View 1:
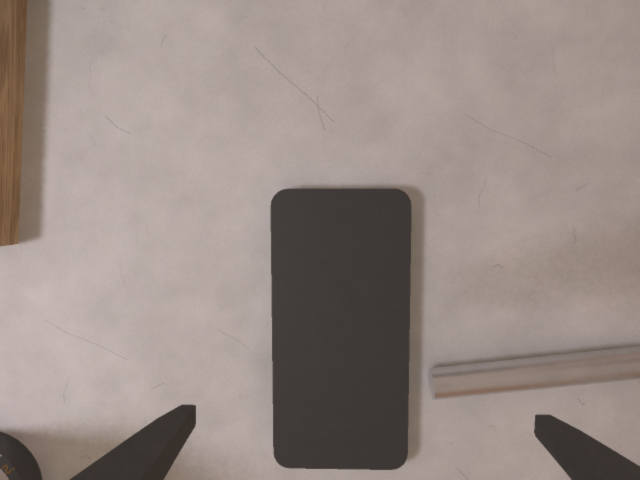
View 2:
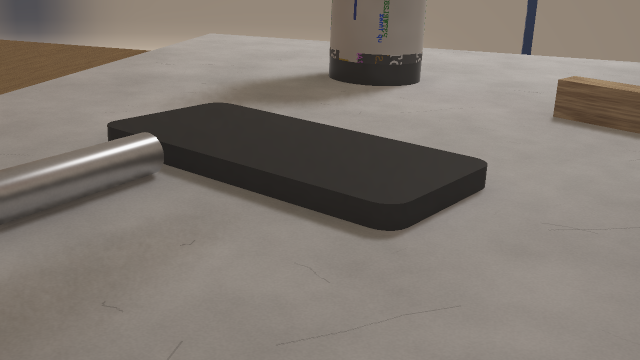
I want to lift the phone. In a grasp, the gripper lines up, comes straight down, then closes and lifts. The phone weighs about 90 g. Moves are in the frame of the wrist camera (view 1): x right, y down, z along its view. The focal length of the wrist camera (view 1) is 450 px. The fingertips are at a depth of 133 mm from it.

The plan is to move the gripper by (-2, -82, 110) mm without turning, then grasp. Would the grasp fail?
Yes.

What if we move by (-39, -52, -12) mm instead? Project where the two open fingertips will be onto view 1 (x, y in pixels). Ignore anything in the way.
(41, 240) and (411, 246)

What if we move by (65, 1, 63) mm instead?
(382, 360) and (614, 366)

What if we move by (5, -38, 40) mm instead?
(238, 275) and (497, 280)
